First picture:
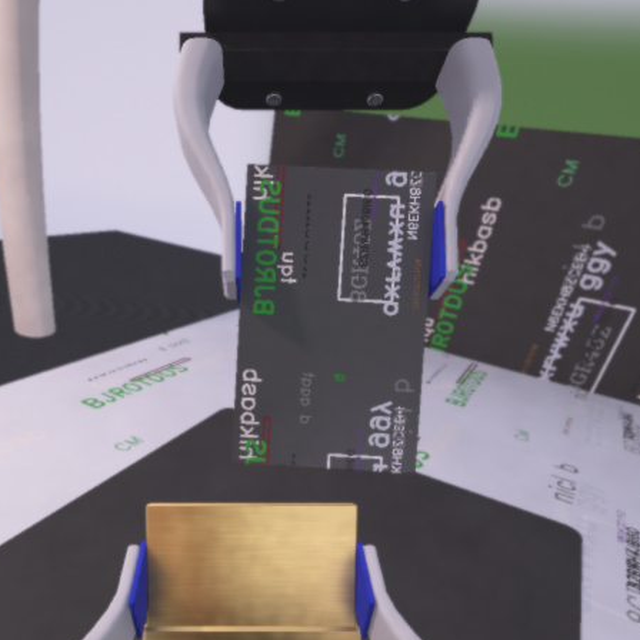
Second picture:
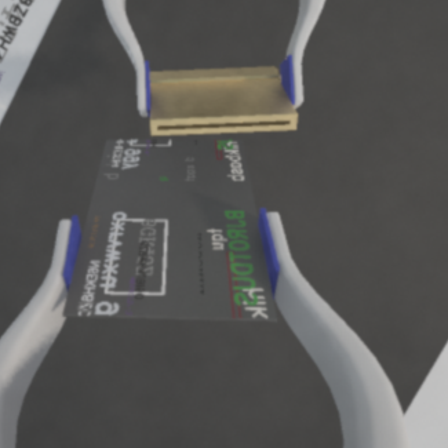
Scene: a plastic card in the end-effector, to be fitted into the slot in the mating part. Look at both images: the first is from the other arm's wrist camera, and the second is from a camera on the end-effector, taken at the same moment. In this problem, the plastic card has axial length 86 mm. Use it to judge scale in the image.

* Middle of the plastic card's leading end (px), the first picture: [322, 468]
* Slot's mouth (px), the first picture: [251, 503]
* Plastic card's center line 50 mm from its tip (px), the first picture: [333, 296]
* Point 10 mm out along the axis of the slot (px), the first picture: [251, 469]
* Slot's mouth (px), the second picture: [223, 125]
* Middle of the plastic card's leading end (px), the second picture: [174, 140]
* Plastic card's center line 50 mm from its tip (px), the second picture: [171, 223]
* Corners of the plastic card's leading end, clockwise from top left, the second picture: [110, 139], [238, 139], [238, 141], [110, 141]
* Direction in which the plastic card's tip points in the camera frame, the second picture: [0.05, -0.54, 0.84]
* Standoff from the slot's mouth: 10.5 mm
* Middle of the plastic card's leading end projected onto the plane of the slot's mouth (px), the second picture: [173, 127]
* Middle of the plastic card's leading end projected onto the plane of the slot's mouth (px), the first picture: [322, 503]

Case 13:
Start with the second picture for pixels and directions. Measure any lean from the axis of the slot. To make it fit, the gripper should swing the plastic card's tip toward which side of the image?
Left

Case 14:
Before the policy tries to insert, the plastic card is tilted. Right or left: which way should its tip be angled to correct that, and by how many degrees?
Left, 3 degrees

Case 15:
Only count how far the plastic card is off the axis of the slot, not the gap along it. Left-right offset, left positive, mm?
20.8 mm

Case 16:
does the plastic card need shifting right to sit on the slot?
yes

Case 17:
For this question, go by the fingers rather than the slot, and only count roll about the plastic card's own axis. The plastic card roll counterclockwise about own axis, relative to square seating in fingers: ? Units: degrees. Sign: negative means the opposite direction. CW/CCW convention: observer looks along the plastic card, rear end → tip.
-1

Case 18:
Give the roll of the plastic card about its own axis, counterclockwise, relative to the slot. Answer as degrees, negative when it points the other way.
-1

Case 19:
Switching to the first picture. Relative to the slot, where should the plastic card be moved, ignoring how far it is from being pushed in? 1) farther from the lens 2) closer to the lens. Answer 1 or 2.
2

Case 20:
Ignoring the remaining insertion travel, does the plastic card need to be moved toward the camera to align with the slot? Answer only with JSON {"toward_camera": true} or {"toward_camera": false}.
{"toward_camera": true}

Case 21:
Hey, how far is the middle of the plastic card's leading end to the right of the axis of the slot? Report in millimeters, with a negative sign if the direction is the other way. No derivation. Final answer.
20.9

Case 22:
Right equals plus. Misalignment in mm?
20.9 mm
